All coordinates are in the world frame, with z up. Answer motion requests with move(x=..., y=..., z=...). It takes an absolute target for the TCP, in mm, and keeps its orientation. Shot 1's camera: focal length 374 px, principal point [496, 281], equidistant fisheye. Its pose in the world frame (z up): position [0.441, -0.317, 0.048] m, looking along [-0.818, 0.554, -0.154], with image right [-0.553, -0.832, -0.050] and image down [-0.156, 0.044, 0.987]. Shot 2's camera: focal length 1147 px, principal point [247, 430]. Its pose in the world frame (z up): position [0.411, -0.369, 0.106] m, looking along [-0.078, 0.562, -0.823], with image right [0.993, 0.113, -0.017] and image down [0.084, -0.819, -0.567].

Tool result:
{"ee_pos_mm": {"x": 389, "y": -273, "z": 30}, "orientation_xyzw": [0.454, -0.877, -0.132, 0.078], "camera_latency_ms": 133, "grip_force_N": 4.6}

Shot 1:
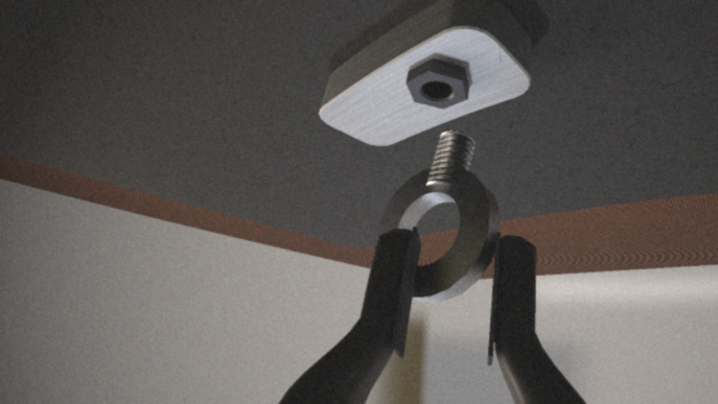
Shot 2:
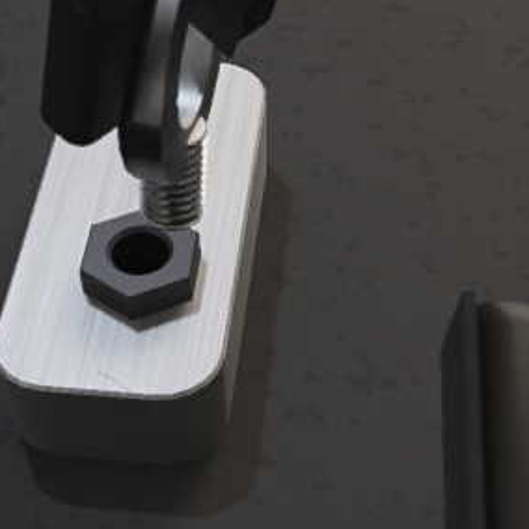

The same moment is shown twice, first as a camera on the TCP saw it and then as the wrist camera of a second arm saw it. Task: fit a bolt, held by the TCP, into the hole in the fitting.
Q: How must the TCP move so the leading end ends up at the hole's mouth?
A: move(x=379, y=-254, z=2)

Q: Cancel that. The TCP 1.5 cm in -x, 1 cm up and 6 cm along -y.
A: move(x=374, y=-333, z=40)
